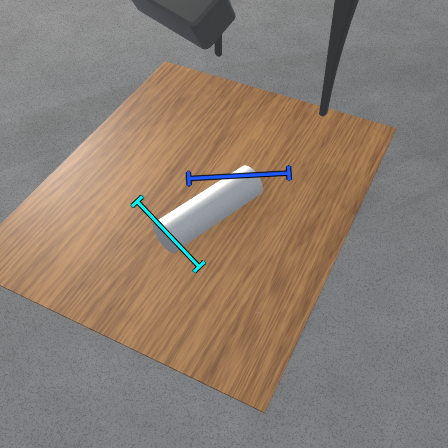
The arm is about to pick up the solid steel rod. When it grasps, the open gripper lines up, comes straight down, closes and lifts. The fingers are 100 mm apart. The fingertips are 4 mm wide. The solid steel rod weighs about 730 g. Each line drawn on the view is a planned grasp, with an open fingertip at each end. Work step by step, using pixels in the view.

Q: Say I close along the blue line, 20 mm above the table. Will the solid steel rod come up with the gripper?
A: Open fingertips: (188, 178) and (288, 173)
Way in: clear.
The fingers overlap it by 13 mm from their tips.
They meet a corner or a slope.
That's too steep for friction to hold.
Answer: No
